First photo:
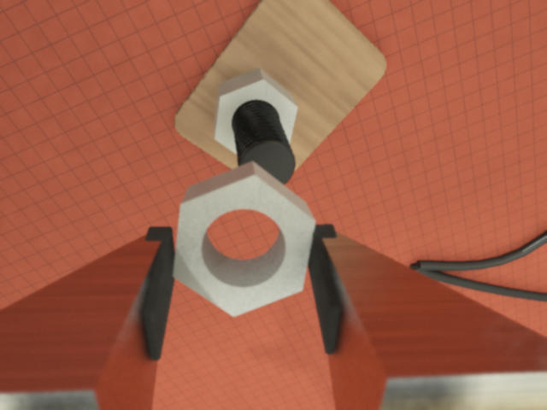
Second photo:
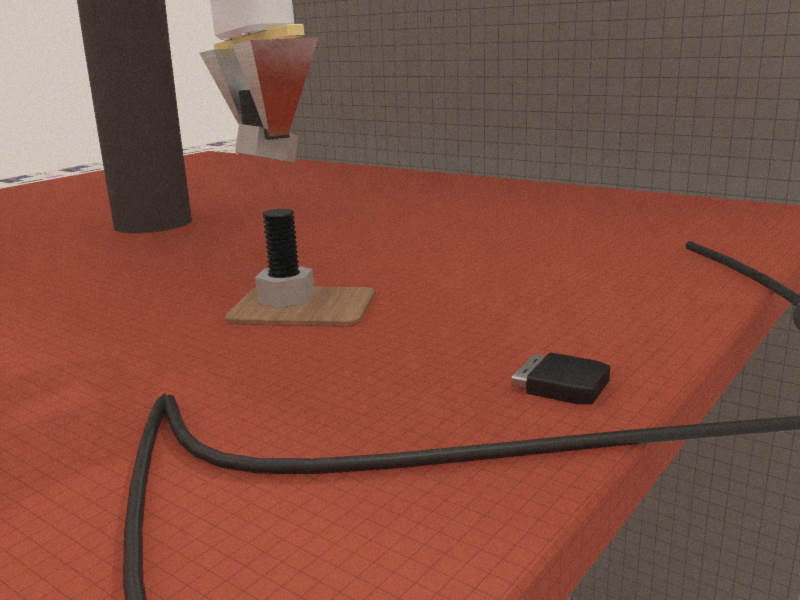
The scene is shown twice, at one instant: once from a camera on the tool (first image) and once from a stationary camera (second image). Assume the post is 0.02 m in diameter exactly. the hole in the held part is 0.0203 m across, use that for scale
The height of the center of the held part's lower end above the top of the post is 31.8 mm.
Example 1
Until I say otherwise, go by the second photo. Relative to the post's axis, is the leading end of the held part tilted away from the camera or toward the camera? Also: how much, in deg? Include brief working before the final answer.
If it were straight, the held part would be seen about 82° from end-on
It's seen about 90° from end-on
Its tail end leans 90 - 82 = 8° away from the camera, so its leading end points toward the camera
=> Toward, 8°
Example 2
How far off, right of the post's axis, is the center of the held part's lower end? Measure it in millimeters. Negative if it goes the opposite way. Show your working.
Leading end at [265, 157], post at [278, 211]
Gap along the axis ≈ 31.8 mm
Pushed straight on, it lands at [270, 209]
Its miss has a component of 7.6 px left
Scale that way ≈ 1.63 px/mm
Offset = 7.6 / 1.63 = 4.7 mm
=> -4.7
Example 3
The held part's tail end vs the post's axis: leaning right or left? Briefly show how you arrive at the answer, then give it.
Leading end at [265, 157]
10 mm back along its center line: [267, 141]
If it were straight, that would be at [263, 141]
The difference has a component of 4.0 px right
At about 1.67 px/mm, that's 4.0 / 1.67 = 2.4 mm
Its tail end leans asin(2.4 / 10) = 14° that way, so its leading end points left
=> Right
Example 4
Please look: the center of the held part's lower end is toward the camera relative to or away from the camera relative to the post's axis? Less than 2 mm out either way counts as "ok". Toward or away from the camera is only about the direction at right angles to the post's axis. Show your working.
The second photo: leading end at [265, 157], post at [278, 211]
The first photo: leading end at [243, 225], post at [267, 167]
Let g be the gap along the axis, d the offset away from the second photo's camera, and s the offset to the right in the second photo
s ≈ -4.7 mm
In the second photo it looks 33.2 mm out along the axis: 0.98 g + 0.22 d = 33.2
In the first photo it looks -10.7 mm across the axis (right is positive): -0.83 d + 0.56 s = -10.7
Solving: g = 31.7 mm, d = 9.7 mm
=> Away
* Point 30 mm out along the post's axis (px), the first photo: [280, 217]
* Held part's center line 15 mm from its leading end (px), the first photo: [243, 246]
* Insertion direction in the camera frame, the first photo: [-0.13, -0.54, 0.83]
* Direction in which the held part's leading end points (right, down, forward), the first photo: [-0.08, -0.28, 0.96]
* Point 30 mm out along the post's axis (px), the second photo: [273, 162]
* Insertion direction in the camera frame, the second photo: [0.04, 0.94, 0.34]
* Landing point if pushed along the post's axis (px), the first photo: [236, 171]
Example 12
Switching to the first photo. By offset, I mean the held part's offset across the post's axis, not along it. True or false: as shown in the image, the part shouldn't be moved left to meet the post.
True
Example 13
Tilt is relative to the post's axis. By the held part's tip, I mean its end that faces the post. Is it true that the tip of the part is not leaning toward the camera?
Yes
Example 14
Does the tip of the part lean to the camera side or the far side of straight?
It leans to the far side, by 16°.
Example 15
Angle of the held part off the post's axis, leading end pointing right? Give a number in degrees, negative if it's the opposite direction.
1
